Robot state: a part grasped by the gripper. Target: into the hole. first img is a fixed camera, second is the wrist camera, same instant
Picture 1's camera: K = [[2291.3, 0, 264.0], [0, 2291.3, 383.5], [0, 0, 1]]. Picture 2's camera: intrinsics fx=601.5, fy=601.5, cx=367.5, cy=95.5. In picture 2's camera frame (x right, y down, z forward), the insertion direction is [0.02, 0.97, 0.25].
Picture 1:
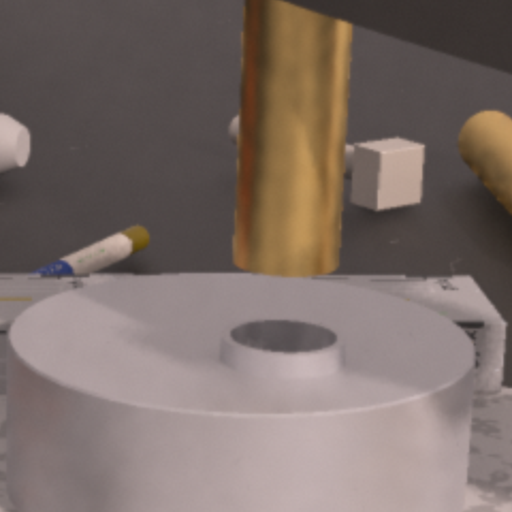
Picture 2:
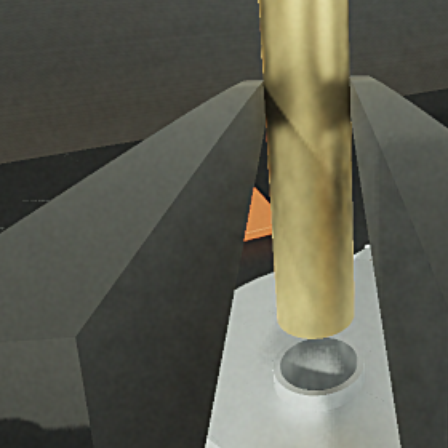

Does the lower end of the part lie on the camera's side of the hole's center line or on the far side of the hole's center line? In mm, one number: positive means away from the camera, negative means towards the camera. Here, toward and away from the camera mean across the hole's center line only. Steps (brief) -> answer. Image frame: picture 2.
Picture 2: tip at (316, 314), hole at (319, 362)
Picture 1: tip at (285, 262), hole at (283, 336)
Let g be the gap along the axis, d the offset away from picture 2's camera, and s the offset to the right in picture 2
s ≈ -0.2 mm
In picture 2 it looks 12.6 mm out along the axis: 0.78 g + 0.62 d = 12.6
In picture 1 it looks -0.2 mm across the axis (right is positive): -0.84 d + 0.54 s = -0.2
Solving: g = 16.1 mm, d = 0.1 mm
Answer: +0.1
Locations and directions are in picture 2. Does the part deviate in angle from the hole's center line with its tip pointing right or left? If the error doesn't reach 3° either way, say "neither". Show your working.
Tip at (316, 314)
50 mm back along its center line: (309, 147)
If it were straight, that would be at (308, 147)
The difference has a component of 1.1 px right
At about 3.84 px/mm, that's 1.1 / 3.84 = 0.3 mm
Its tail end leans asin(0.3 / 50) = 0° that way
Answer: neither
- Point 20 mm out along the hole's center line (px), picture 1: (287, 243)
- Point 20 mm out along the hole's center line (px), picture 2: (316, 301)
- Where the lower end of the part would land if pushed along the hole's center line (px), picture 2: (318, 362)
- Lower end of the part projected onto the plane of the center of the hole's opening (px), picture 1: (282, 336)
